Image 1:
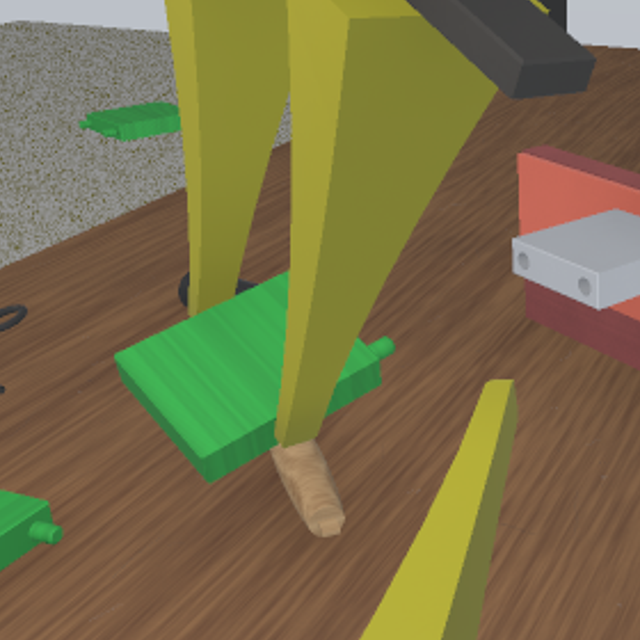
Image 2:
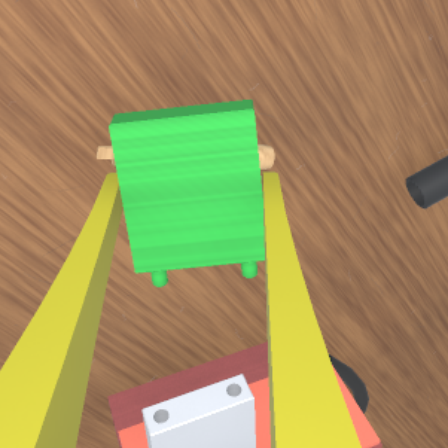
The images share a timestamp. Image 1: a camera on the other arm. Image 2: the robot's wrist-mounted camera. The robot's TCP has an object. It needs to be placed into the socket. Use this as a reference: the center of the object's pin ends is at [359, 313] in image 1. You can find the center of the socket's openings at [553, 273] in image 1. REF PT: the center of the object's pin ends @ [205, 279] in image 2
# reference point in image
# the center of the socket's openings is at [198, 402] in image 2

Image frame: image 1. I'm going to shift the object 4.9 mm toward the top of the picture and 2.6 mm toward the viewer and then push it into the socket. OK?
No. That move goes the wrong way. Swing the object's rear end 10° toward the top of the picture and 6° toward the viewer, pivoting on its leading end. Twist it 19° anticlockwise, as seen from its rear end. Shift the object 4.9 mm toward the bottom of the picture and 2.6 mm toward the viewer. Then slide it straight in.

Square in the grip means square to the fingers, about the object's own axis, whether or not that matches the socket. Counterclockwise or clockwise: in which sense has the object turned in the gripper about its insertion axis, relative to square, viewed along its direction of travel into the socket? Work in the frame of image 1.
Counterclockwise

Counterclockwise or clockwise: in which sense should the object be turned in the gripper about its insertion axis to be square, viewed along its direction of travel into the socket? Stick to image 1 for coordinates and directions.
Clockwise
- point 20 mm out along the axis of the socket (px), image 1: [490, 293]
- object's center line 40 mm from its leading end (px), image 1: [191, 401]
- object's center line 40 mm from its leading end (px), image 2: [185, 137]
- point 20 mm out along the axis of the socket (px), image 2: [193, 359]
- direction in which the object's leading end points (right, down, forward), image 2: [0.11, 0.94, 0.33]
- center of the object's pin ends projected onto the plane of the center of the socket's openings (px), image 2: [215, 406]
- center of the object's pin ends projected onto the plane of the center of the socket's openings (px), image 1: [541, 257]
